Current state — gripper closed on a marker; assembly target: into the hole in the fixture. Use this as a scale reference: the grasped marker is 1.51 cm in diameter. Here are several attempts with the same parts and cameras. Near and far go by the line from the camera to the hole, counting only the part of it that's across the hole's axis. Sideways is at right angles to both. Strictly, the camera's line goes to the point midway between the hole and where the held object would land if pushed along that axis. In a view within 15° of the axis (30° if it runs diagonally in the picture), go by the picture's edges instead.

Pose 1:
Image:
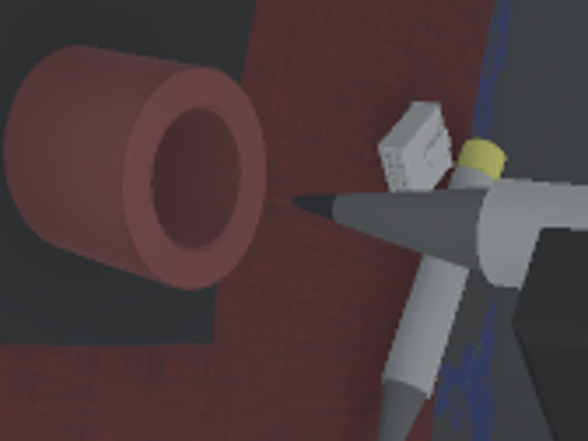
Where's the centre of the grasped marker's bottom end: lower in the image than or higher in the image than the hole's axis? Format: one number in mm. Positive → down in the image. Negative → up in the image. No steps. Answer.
0.1
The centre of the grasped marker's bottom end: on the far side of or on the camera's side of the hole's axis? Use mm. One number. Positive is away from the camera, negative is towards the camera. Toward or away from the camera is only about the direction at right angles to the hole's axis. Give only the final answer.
-0.1
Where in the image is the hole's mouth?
(202, 179)
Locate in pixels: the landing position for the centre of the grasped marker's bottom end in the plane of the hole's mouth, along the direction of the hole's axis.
(201, 180)
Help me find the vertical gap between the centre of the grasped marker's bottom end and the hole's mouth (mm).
19.5 mm

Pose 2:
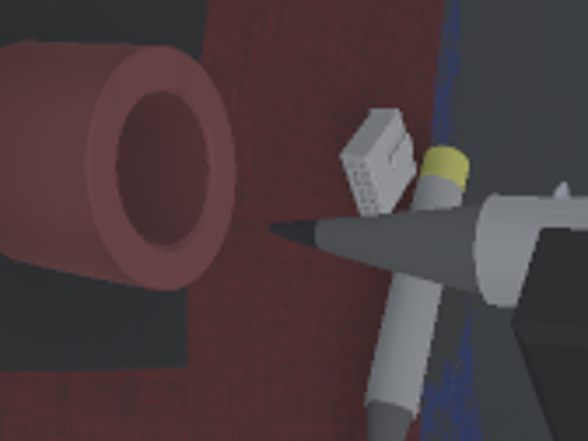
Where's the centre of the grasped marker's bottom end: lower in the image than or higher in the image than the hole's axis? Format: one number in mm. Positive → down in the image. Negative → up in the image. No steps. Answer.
7.3
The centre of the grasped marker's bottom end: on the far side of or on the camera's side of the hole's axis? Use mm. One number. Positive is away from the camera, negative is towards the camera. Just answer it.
4.9
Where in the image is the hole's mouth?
(169, 168)
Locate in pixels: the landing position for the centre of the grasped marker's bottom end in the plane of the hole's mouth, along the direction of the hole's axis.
(187, 219)
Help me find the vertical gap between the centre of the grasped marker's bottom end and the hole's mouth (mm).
16.2 mm

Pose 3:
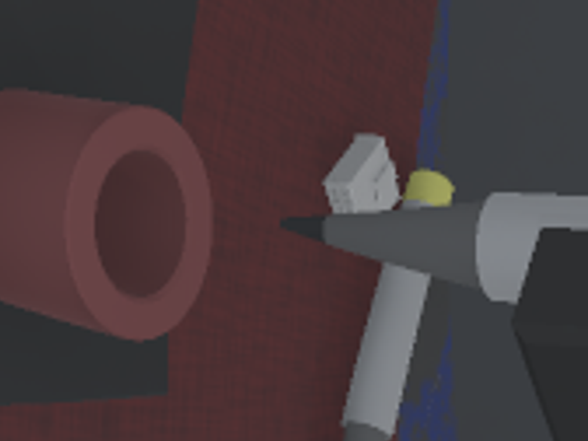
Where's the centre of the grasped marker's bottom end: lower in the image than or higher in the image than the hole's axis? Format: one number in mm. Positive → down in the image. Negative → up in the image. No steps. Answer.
-3.6
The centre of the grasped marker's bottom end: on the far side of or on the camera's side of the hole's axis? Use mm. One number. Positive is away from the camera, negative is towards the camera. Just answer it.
4.8
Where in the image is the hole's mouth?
(146, 224)
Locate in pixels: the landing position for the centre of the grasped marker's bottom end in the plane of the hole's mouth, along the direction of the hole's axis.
(166, 205)
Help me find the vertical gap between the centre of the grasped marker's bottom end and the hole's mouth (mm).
23.0 mm

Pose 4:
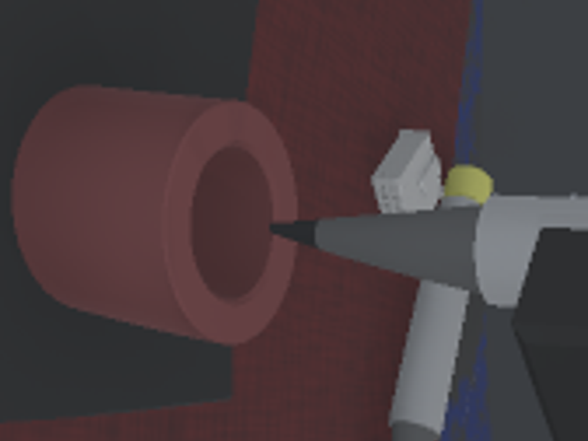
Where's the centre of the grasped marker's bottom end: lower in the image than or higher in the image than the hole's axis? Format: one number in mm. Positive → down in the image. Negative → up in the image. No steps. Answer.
0.0
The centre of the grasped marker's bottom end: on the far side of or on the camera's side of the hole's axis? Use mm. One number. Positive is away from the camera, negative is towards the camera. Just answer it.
0.0
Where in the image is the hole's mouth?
(238, 223)
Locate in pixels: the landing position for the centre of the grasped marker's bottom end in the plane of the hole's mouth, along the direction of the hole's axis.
(238, 223)
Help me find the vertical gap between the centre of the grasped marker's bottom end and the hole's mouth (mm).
6.1 mm

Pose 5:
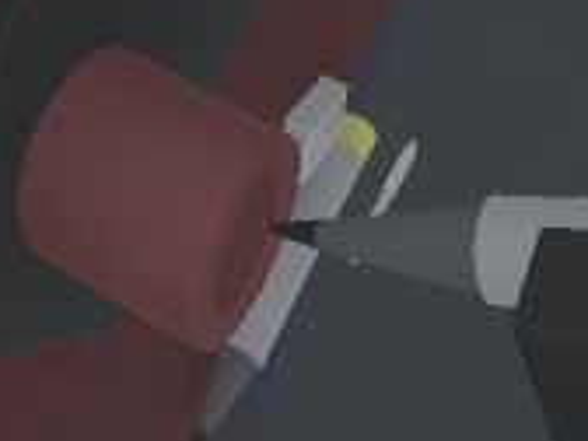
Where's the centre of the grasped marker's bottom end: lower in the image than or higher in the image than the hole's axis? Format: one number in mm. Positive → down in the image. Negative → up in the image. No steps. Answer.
-3.8
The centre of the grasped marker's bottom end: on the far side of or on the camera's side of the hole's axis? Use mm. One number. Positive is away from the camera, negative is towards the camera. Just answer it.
-4.6
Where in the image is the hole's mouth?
(251, 245)
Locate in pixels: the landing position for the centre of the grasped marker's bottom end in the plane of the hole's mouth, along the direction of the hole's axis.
(253, 218)
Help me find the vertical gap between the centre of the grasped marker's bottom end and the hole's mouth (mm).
3.1 mm
